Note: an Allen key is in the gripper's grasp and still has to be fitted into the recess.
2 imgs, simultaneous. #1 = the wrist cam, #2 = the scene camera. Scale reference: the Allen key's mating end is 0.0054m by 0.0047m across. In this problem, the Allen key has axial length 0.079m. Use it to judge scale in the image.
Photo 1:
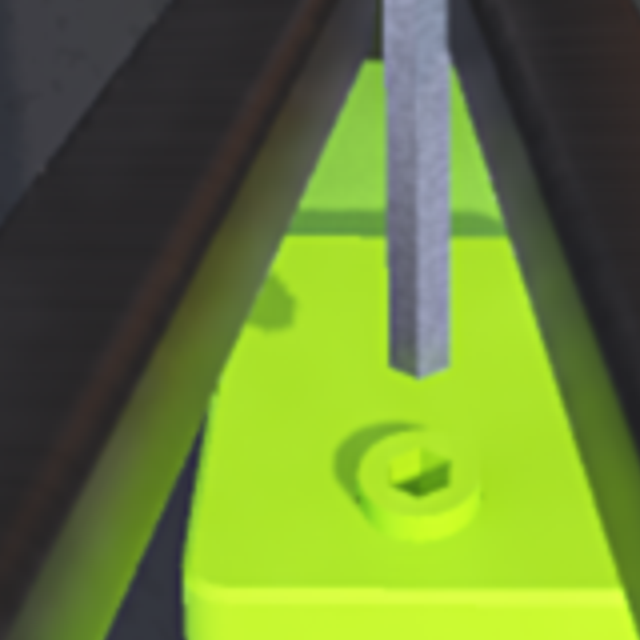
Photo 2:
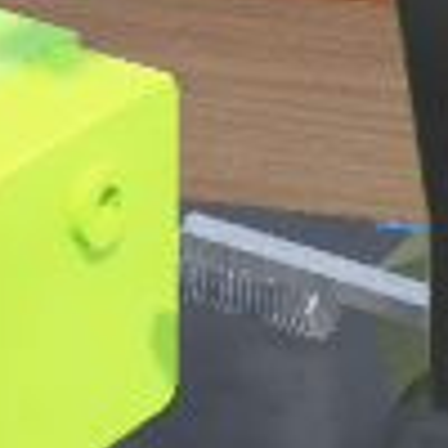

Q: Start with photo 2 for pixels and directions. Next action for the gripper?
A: It's lined up and straight, so guide it straight in.
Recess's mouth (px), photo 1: [419, 472]
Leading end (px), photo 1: [419, 359]
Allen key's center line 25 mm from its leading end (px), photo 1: [418, 85]
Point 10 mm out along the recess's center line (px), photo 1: [419, 372]
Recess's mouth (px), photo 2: [108, 207]
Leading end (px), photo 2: [189, 232]
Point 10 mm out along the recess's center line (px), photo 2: [180, 229]
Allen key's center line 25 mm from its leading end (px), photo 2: [376, 290]
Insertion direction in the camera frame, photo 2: [-0.81, -0.25, 0.53]
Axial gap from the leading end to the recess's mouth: 11 mm
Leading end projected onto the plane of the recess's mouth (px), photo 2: [108, 207]
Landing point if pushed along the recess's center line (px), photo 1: [419, 472]
